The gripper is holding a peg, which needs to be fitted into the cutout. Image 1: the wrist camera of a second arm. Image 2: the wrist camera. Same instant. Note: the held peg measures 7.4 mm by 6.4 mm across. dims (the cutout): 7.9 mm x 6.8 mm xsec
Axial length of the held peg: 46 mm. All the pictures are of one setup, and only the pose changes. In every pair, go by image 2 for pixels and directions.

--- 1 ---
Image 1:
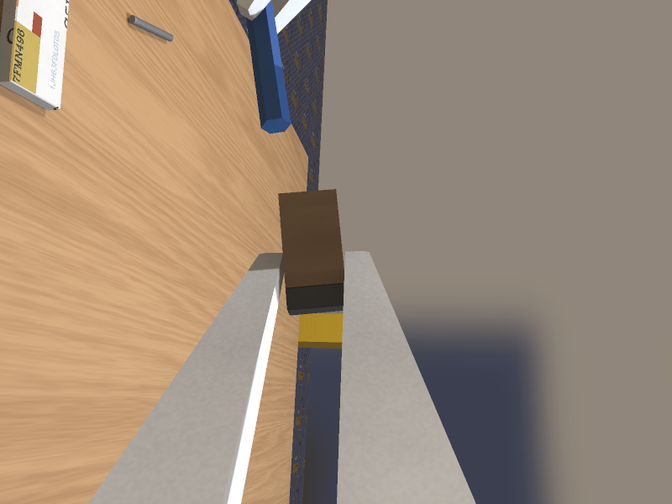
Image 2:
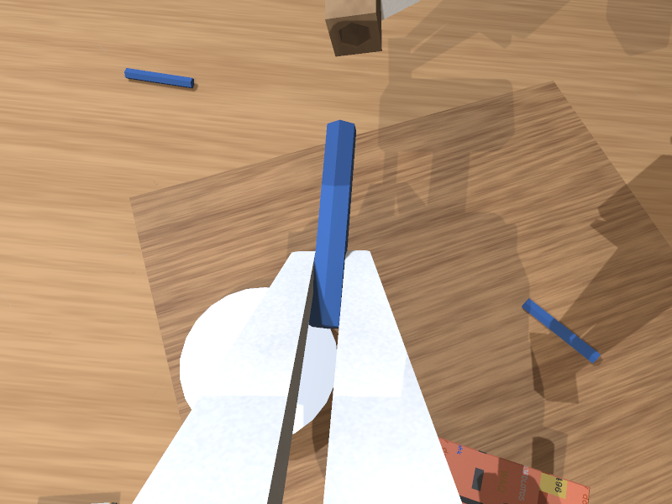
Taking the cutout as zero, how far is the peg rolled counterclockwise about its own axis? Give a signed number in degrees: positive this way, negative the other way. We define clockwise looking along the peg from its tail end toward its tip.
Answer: -2
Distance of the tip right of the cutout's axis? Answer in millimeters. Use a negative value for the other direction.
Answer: -2.9
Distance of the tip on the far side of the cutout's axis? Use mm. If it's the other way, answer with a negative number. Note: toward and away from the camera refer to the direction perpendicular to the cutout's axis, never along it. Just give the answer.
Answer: 6.6
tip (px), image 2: (341, 127)
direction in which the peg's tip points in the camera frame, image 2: [0.08, -0.97, 0.25]

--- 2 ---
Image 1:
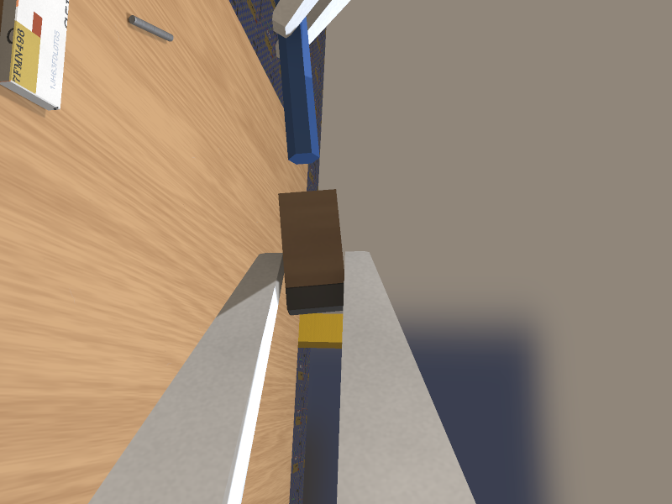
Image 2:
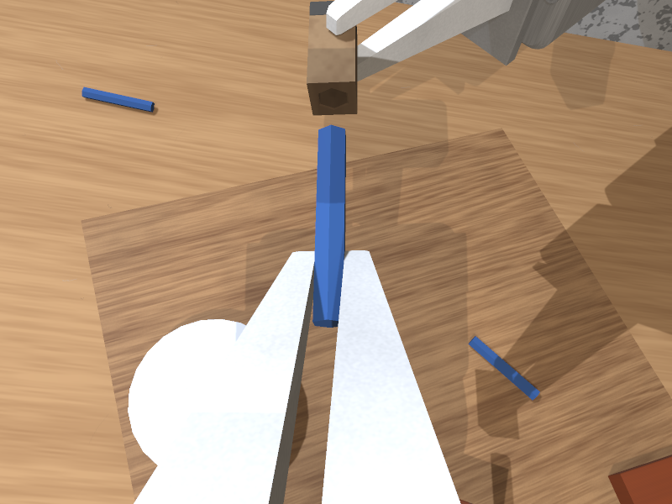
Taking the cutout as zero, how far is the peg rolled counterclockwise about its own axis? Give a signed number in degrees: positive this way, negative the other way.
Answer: 0
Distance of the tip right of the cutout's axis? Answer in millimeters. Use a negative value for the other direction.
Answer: 0.0
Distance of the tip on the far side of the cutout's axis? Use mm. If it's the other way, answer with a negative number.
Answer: 0.0
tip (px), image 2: (332, 133)
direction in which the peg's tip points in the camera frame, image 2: [0.01, -0.93, 0.36]

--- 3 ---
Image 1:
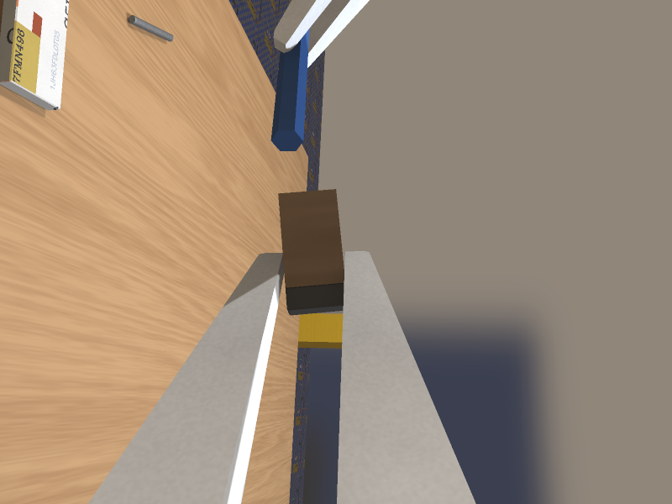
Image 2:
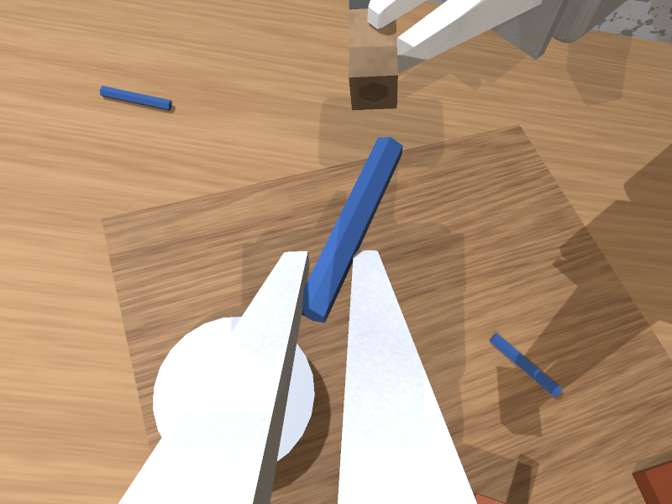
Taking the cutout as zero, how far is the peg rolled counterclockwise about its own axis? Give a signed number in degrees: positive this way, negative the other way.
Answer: -1
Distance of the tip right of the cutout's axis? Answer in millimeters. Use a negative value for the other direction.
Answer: 3.6
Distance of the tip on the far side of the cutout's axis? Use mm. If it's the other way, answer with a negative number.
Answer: 3.5
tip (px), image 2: (389, 146)
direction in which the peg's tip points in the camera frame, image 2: [0.40, -0.83, 0.40]

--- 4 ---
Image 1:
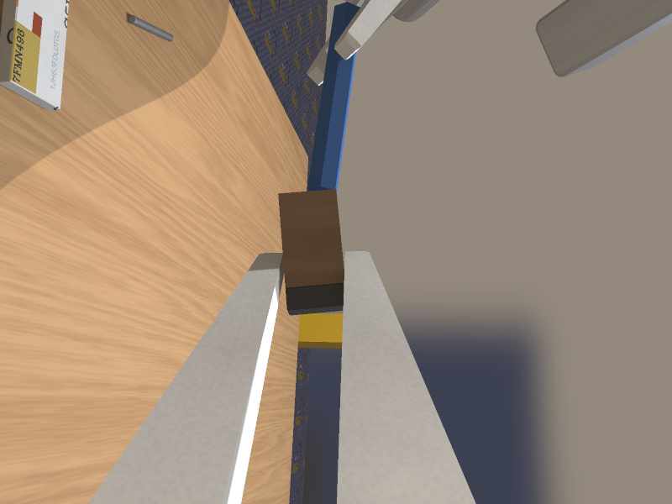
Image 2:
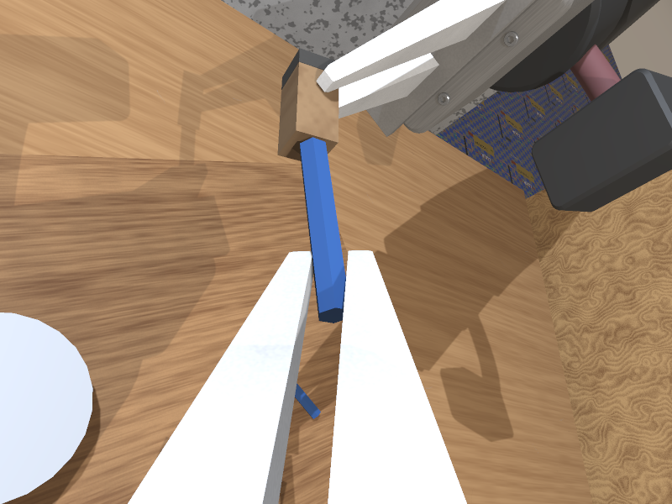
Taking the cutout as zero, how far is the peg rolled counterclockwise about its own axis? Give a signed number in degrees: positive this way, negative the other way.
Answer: 23
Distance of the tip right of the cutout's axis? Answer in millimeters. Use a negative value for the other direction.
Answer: 1.3
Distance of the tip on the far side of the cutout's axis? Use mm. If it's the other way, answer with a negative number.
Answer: -3.2
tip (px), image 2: (312, 147)
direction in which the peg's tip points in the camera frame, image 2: [-0.12, -0.84, 0.53]

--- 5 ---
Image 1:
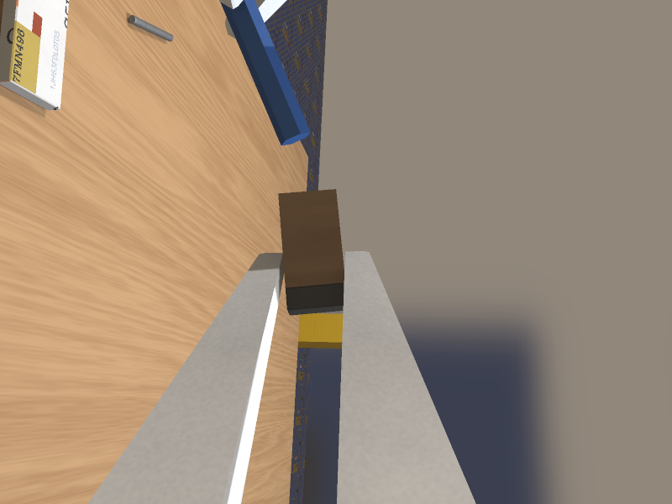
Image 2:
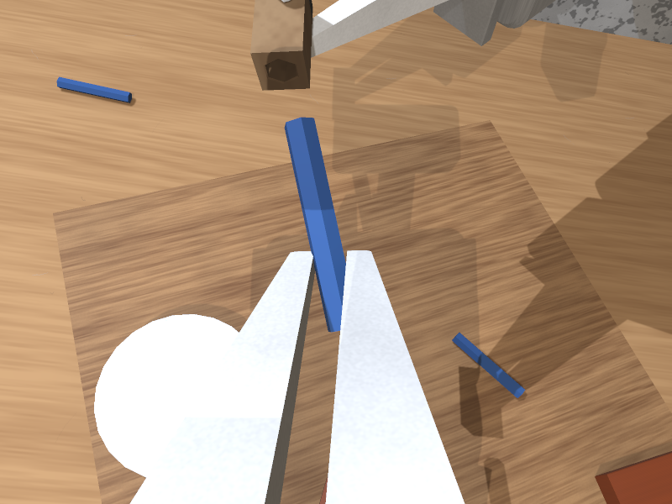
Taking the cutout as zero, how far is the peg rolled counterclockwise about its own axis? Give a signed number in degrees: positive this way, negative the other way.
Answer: -13
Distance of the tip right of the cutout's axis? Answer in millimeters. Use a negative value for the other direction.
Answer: 4.6
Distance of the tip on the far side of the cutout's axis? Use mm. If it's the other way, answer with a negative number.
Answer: 0.6
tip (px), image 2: (299, 122)
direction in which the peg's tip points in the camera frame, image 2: [-0.21, -0.98, 0.06]

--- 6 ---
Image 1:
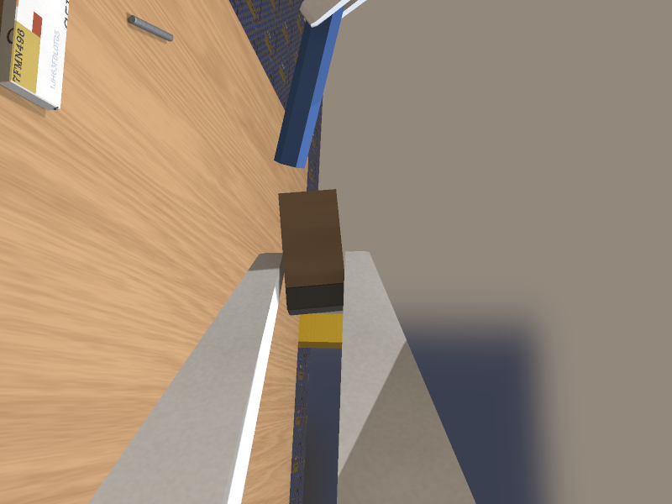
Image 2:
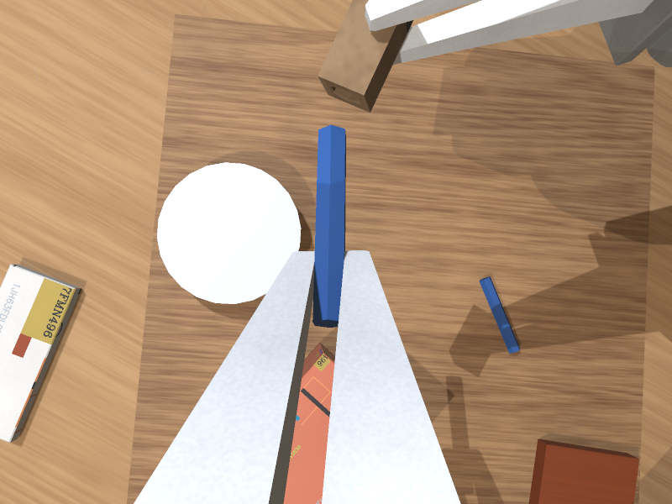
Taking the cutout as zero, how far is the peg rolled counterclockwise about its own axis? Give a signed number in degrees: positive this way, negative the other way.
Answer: -1
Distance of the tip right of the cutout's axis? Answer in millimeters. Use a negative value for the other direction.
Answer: 1.1
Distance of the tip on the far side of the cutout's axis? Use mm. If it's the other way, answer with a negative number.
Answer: 3.3
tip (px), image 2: (332, 133)
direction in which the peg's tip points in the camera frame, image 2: [0.01, -0.93, 0.36]
